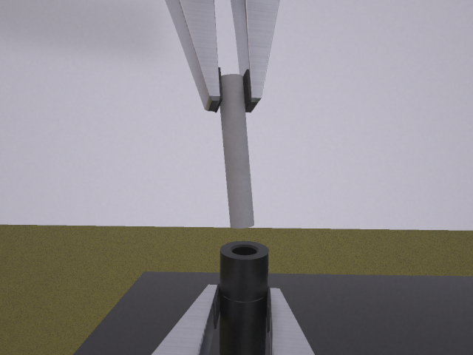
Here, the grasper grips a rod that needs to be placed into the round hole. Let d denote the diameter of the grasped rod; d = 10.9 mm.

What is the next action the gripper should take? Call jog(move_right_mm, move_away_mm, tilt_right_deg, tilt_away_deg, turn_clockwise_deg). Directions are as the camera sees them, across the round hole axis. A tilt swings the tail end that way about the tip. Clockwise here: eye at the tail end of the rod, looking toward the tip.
jog(1.2, -3.0, 6, -5, 0)

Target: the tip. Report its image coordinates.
(242, 225)

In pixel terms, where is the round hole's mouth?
(244, 249)

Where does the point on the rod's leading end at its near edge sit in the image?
(242, 228)

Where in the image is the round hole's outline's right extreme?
(256, 249)

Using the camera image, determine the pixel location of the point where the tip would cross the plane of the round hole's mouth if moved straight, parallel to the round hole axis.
(241, 246)

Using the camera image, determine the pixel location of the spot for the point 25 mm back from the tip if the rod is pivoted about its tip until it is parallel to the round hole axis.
(243, 170)

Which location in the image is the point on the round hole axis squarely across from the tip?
(244, 227)
